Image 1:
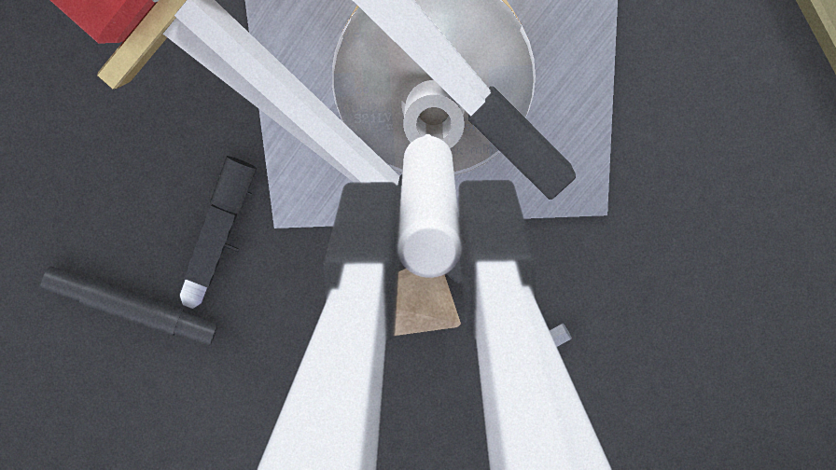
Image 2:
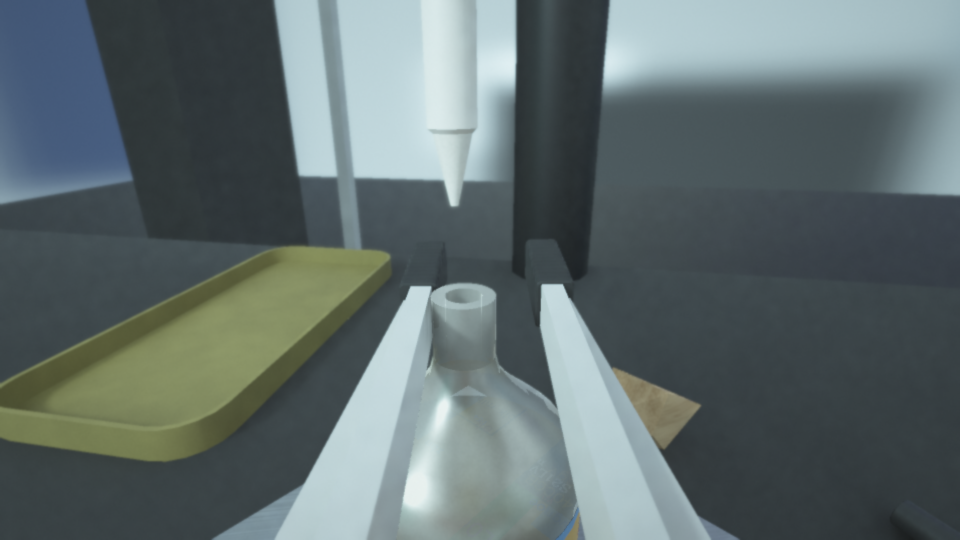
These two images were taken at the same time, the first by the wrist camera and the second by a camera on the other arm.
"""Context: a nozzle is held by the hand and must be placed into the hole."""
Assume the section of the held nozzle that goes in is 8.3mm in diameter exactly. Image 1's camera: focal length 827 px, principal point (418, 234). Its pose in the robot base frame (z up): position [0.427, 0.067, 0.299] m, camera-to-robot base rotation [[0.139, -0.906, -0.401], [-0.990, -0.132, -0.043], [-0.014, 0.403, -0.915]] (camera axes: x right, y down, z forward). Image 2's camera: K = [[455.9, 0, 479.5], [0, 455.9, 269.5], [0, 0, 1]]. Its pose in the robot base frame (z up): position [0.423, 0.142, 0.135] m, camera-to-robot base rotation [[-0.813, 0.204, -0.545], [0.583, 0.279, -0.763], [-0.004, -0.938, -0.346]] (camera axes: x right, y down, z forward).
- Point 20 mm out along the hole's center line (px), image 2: (462, 214)
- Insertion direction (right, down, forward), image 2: [0.00, 0.94, 0.35]
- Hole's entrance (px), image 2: (463, 295)
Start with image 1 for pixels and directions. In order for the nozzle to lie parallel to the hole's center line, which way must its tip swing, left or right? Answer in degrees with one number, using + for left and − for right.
0
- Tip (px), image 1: (427, 137)
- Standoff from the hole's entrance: 22.8 mm
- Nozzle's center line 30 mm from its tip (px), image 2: (450, 52)
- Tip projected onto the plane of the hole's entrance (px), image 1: (428, 111)
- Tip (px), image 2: (454, 205)
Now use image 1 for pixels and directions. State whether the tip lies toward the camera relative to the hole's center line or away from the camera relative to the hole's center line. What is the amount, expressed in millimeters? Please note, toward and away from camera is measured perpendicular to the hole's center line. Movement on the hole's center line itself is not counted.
Toward, 3.4 mm
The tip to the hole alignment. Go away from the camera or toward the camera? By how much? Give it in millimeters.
Away, 3.4 mm
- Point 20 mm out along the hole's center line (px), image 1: (434, 148)
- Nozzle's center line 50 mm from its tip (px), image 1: (429, 220)
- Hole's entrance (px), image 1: (433, 124)
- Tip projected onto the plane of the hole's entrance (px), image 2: (456, 301)
